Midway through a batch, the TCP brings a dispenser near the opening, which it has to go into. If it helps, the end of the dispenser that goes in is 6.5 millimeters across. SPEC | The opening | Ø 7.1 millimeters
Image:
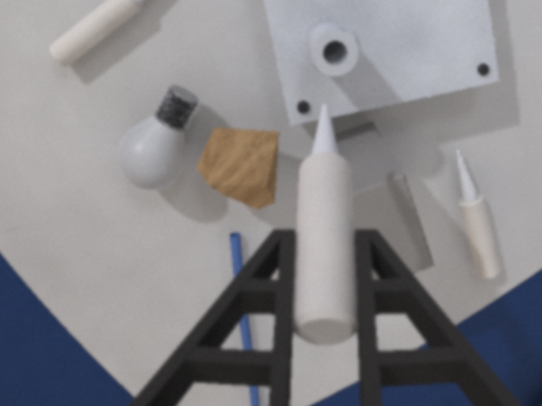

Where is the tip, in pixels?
(325, 106)
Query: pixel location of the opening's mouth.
(335, 53)
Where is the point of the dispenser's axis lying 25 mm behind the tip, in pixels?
(325, 180)
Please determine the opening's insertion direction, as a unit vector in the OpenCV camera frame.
[-0.08, -0.19, 0.98]
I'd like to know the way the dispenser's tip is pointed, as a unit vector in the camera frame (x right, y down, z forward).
[0.00, -0.54, 0.84]
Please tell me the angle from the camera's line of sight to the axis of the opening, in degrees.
10°
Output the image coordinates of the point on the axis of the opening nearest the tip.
(347, 71)
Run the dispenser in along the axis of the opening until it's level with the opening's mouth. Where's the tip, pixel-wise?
(317, 81)
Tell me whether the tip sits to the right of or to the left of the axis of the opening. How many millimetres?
Left, 5.1 mm
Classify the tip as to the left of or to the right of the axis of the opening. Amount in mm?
Left, 5.1 mm
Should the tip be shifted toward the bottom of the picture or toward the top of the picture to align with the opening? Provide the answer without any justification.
Up
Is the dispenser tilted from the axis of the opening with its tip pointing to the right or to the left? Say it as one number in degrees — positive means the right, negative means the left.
4
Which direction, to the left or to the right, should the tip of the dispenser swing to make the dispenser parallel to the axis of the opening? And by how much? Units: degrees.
Left, 4°
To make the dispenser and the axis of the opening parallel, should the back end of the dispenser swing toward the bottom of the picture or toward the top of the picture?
Up
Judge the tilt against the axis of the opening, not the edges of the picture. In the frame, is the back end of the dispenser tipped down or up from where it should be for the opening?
down
